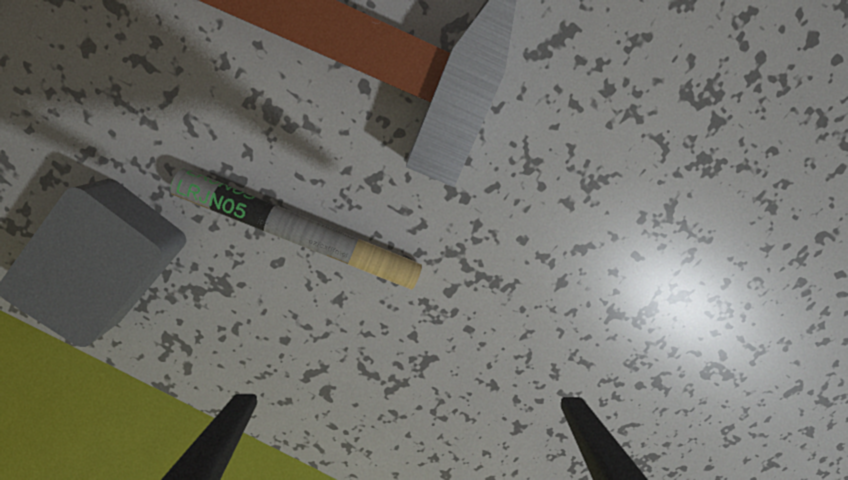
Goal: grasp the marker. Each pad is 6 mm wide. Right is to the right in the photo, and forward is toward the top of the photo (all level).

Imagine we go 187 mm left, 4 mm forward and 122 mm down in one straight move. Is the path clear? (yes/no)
no
